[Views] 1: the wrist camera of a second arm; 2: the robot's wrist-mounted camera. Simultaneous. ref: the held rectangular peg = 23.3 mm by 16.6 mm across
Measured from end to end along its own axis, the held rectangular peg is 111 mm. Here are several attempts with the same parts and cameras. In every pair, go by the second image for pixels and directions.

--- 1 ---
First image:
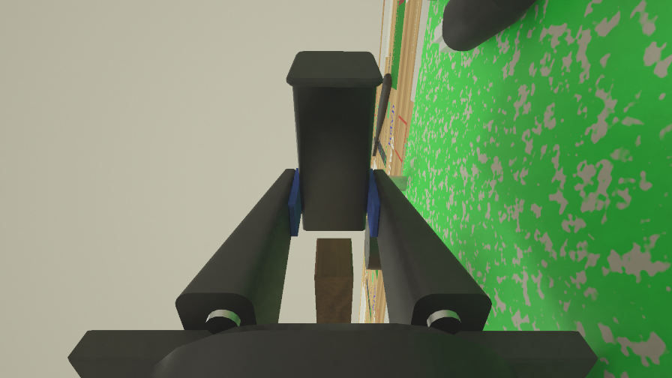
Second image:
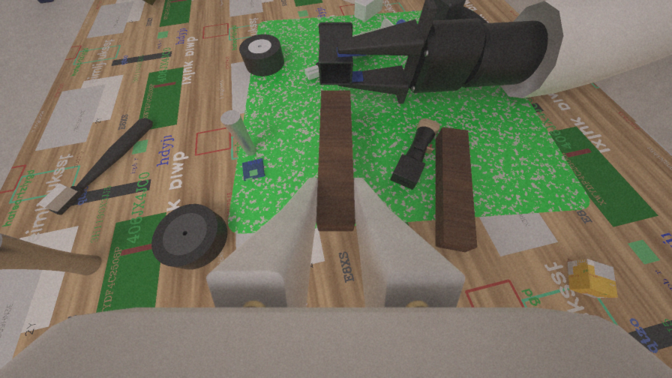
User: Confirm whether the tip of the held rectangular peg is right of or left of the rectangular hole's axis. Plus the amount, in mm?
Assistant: 0.0 mm
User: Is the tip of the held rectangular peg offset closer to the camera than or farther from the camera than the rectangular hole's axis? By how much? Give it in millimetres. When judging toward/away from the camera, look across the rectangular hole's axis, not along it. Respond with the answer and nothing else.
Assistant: 0.0 mm
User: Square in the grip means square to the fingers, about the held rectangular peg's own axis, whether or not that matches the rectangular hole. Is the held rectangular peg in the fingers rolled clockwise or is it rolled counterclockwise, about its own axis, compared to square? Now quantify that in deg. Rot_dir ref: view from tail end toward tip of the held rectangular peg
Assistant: 0°

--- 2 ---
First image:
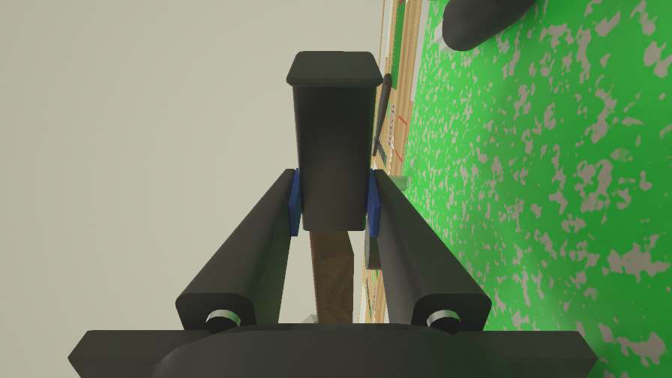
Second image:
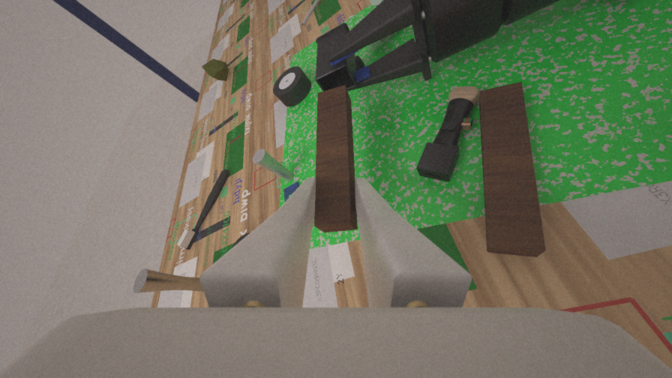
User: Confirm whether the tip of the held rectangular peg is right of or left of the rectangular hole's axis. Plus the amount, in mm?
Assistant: 1.3 mm left
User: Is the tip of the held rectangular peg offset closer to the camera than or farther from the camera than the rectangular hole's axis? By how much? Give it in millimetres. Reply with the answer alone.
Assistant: 1.4 mm closer
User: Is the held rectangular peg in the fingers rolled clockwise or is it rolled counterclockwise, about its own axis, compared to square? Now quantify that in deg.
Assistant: 19° counterclockwise

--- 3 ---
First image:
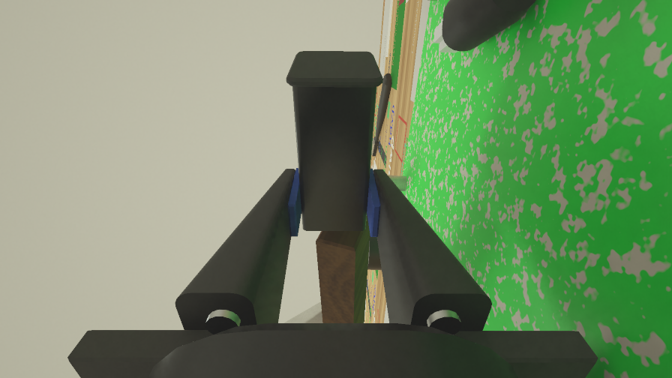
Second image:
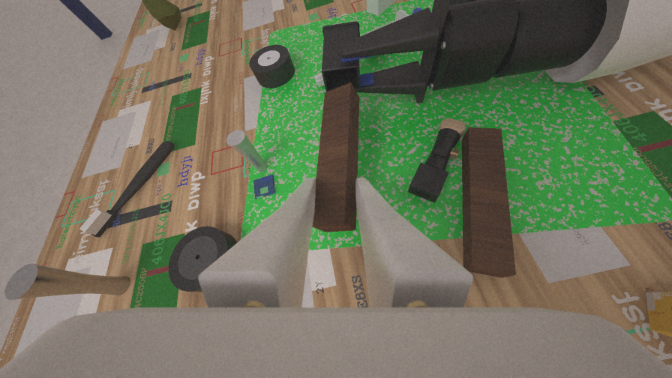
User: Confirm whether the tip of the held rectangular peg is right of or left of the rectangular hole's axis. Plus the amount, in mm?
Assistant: 0.6 mm right
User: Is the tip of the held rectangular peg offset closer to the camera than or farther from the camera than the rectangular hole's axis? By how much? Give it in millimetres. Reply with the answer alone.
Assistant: 4.4 mm farther
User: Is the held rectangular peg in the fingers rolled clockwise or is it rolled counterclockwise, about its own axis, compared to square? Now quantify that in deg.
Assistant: 29° counterclockwise
